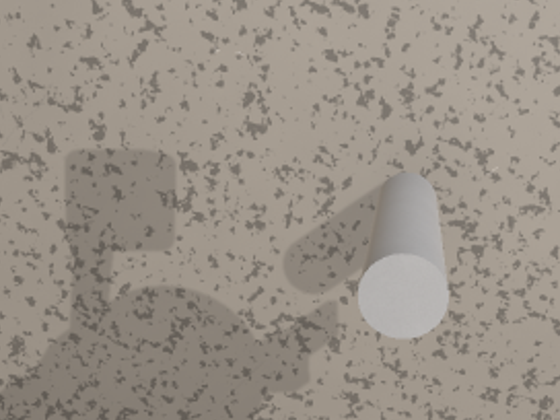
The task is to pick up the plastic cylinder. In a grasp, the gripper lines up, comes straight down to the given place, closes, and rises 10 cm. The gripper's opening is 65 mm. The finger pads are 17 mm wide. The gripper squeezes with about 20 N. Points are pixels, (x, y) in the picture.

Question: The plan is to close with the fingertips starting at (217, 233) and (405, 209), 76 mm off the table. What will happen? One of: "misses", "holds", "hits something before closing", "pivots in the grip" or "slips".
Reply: hits something before closing
